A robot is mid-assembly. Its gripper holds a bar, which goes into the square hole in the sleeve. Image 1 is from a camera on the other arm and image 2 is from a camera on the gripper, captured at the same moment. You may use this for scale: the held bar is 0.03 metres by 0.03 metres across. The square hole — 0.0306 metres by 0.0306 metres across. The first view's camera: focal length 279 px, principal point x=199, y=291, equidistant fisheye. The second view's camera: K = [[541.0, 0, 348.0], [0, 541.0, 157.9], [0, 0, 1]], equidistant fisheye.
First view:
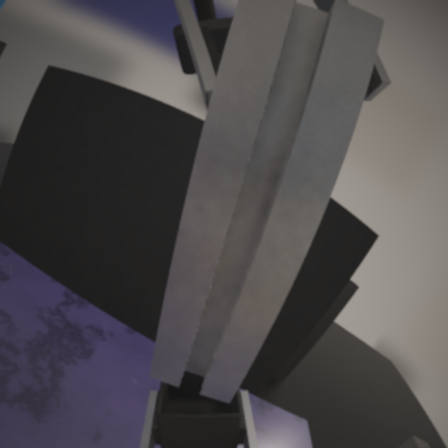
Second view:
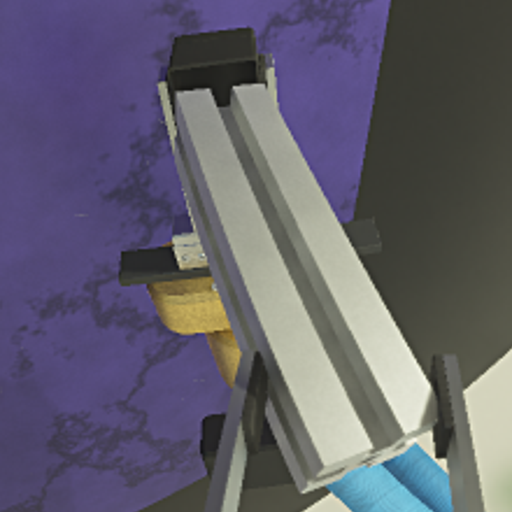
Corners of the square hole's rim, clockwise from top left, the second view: x=169, y=71, x=255, y=59, x=263, y=132, x=184, y=143
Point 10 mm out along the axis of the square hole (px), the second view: x=217, y=116
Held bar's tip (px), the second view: x=217, y=122
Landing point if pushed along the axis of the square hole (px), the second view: x=217, y=103
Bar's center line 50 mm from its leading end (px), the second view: x=264, y=235
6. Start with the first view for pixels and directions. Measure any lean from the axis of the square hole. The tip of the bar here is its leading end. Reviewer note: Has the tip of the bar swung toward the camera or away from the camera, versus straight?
The tip has swung 13° away from the camera.
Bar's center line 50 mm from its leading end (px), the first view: x=238, y=246
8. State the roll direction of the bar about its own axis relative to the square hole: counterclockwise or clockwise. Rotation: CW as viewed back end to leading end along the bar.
Clockwise
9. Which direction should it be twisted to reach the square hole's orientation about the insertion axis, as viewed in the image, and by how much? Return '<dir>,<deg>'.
counterclockwise,11
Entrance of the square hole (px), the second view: x=217, y=103
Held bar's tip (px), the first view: x=198, y=361
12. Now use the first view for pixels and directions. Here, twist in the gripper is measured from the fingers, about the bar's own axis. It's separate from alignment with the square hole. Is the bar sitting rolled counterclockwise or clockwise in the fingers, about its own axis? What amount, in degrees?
Clockwise, 15°
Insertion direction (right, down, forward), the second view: [-0.20, -0.57, 0.80]
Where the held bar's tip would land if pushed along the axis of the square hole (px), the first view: x=198, y=387
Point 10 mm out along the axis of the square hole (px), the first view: x=199, y=369
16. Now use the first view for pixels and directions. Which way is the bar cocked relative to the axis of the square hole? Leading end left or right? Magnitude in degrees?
Left, 13°
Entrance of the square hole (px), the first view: x=199, y=387
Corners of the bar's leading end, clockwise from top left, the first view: x=173, y=326, x=239, y=347, x=229, y=403, x=149, y=376
